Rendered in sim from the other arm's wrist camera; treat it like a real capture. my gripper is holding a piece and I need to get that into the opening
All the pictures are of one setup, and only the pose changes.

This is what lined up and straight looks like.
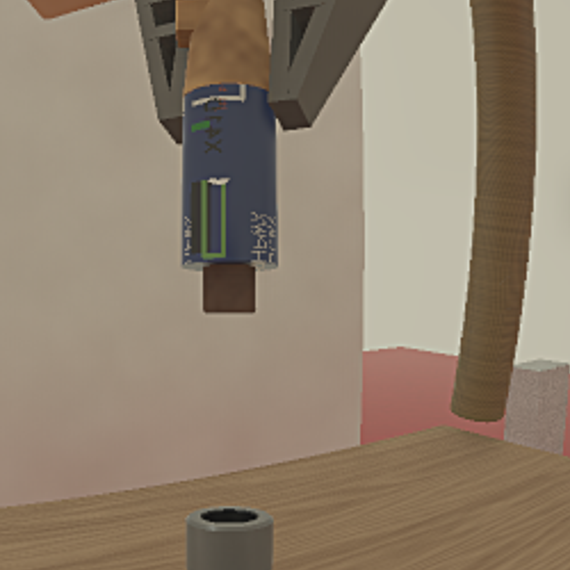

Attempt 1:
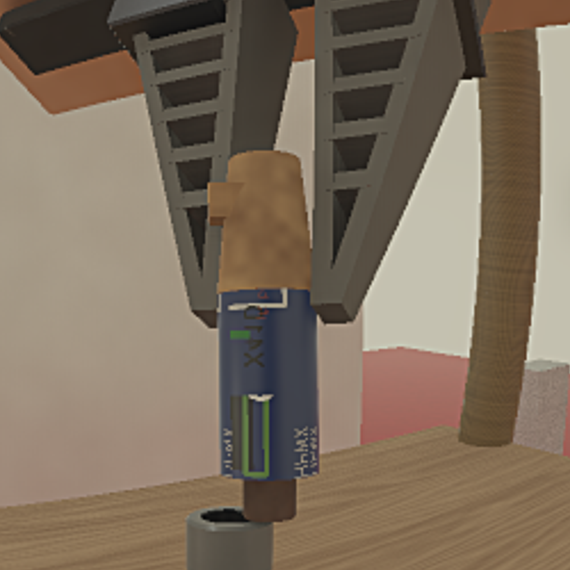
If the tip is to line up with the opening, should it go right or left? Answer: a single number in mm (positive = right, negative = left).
-4.3
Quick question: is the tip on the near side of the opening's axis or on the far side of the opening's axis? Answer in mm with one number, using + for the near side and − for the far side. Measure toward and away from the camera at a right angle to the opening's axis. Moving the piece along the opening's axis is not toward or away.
1.2
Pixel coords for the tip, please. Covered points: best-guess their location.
(269, 516)
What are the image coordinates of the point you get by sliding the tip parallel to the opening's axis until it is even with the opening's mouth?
(269, 518)

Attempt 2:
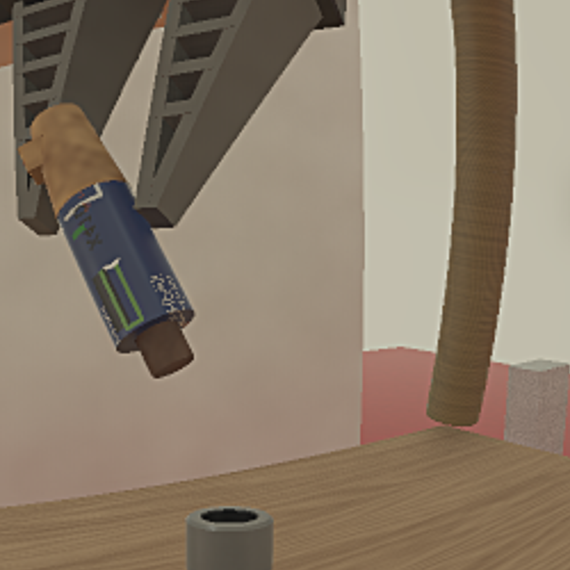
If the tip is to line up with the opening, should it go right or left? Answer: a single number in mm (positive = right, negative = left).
6.2
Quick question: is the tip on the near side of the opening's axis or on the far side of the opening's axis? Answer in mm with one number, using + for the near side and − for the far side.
-7.7
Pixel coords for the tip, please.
(174, 367)
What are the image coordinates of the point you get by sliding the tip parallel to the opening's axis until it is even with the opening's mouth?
(174, 499)

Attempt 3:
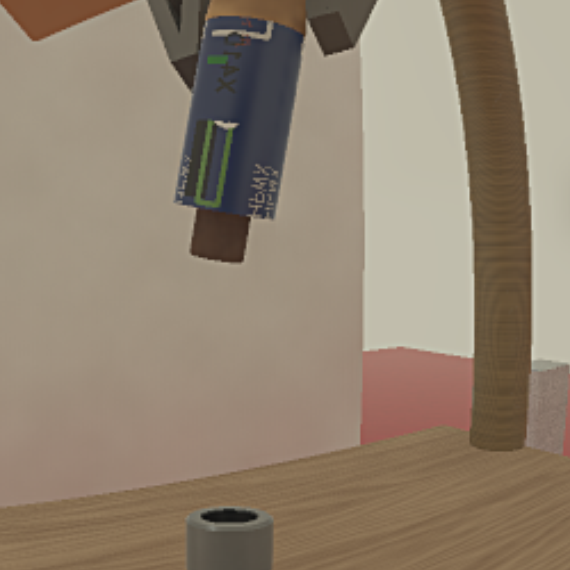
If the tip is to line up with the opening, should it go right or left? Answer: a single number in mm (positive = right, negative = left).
1.4
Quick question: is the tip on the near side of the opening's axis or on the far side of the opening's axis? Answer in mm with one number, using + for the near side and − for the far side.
3.3
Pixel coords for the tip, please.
(216, 258)
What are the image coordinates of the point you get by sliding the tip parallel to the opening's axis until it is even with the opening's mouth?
(216, 524)

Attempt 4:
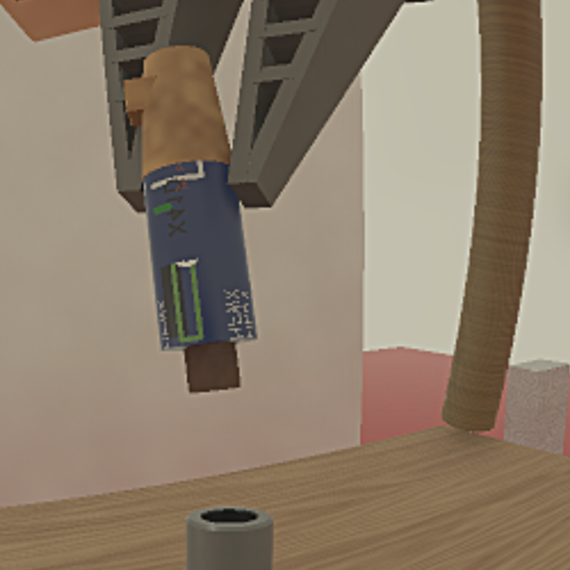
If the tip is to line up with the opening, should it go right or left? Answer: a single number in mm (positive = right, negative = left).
1.5
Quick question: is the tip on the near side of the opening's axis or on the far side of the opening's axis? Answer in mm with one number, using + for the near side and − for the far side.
-0.2
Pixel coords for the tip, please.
(215, 390)
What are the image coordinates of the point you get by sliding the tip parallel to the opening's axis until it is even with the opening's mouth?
(215, 515)
